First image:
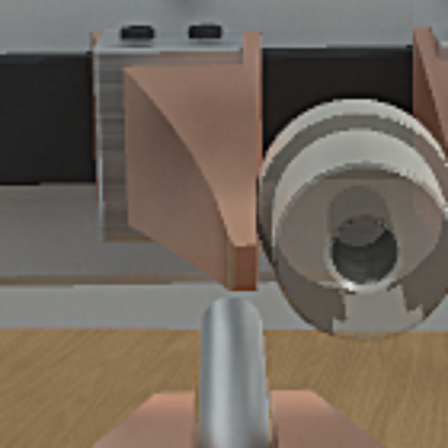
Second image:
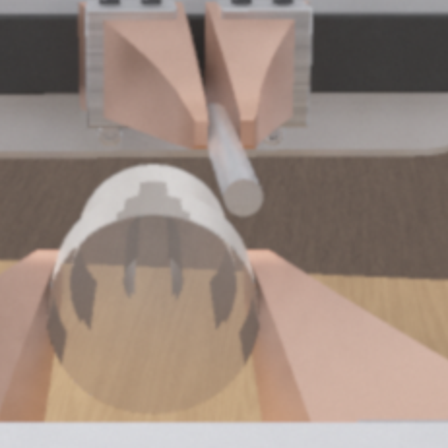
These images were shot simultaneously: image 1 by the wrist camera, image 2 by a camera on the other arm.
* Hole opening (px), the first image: x=365, y=254
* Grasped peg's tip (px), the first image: x=231, y=326
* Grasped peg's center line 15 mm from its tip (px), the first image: x=232, y=386
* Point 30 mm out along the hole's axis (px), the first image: x=383, y=354
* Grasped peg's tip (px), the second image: x=243, y=197
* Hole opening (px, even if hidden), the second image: x=153, y=235
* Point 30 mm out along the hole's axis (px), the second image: x=153, y=167
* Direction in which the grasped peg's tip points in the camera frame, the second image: [0.03, 0.24, -0.97]
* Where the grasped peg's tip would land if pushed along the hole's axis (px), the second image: x=255, y=244
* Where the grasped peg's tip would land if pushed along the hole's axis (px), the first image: x=236, y=267
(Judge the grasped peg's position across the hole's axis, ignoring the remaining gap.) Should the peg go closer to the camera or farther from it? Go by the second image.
Closer
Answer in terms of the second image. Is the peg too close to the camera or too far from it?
Too far
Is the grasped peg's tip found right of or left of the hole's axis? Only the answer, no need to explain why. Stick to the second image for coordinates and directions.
Right
